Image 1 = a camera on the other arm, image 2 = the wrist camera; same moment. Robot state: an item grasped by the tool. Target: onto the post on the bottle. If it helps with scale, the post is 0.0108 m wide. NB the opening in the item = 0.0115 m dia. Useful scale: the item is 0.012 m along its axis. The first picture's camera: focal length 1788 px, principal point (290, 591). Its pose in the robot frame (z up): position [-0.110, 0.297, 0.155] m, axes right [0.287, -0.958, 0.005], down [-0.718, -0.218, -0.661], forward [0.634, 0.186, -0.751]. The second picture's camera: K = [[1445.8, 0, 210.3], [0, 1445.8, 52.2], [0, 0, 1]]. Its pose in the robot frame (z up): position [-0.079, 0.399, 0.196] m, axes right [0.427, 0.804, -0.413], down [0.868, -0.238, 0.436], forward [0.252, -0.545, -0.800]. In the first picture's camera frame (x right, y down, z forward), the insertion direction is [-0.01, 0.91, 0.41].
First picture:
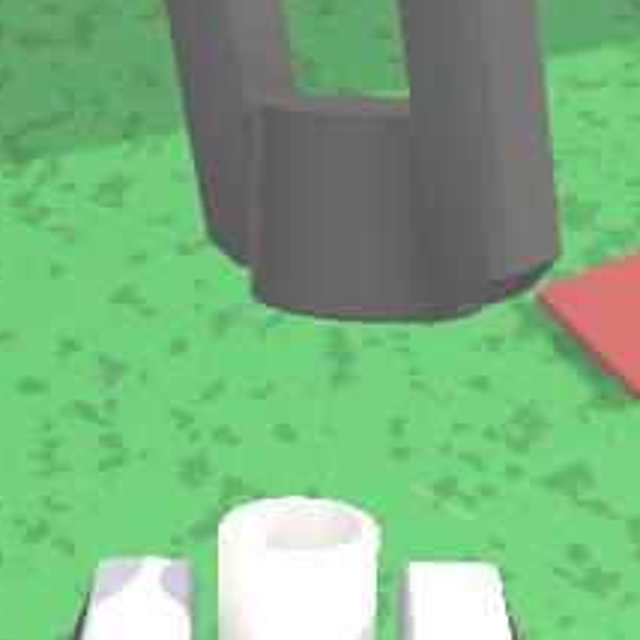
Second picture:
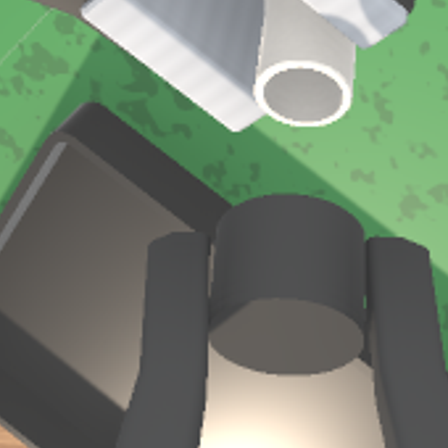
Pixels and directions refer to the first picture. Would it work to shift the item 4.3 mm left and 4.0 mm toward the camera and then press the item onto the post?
No. Swing the item's tail end 5° toward the camera, pivoting on its leading end. Then make that move, and push it straight on.
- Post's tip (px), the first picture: (298, 526)
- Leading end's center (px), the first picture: (367, 299)
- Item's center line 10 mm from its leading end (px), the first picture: (376, 143)
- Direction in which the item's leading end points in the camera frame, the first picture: [-0.04, 0.94, 0.34]
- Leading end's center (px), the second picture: (290, 234)
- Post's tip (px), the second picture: (303, 95)
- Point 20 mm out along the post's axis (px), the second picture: (287, 242)
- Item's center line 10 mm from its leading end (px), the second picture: (286, 318)
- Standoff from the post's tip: 14.5 mm
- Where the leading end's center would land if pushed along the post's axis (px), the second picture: (301, 130)
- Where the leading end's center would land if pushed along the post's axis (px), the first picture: (361, 505)
